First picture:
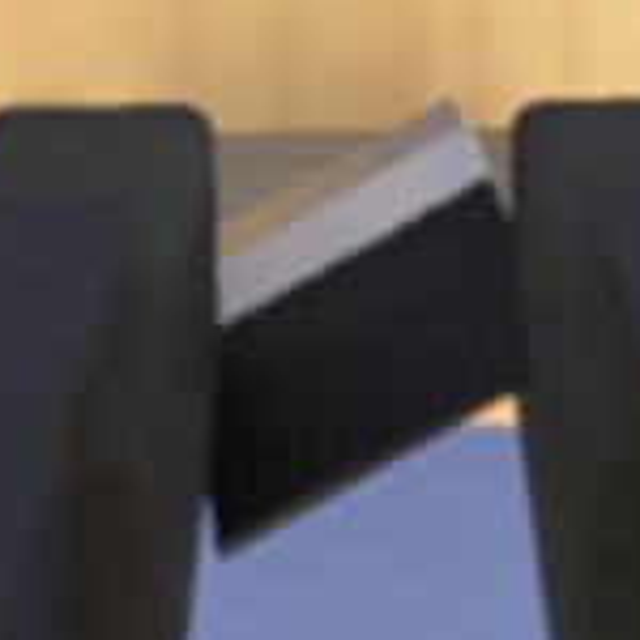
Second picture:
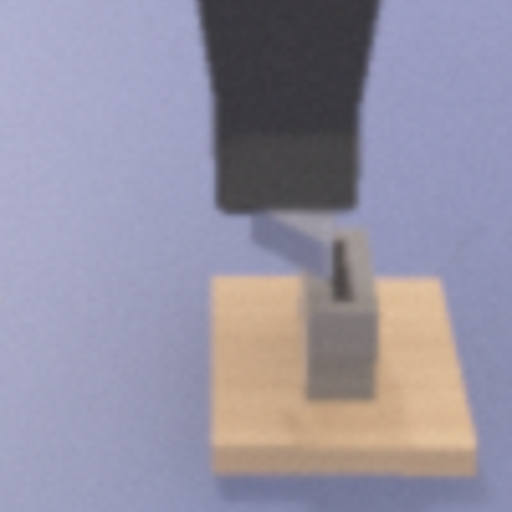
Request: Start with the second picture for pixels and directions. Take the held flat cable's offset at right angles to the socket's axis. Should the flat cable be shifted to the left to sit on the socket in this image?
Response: No
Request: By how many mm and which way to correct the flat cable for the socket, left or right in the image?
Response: 5 mm right
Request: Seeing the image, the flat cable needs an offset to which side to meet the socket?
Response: The right
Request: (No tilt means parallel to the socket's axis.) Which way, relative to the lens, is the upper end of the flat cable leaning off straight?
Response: Away from the lens
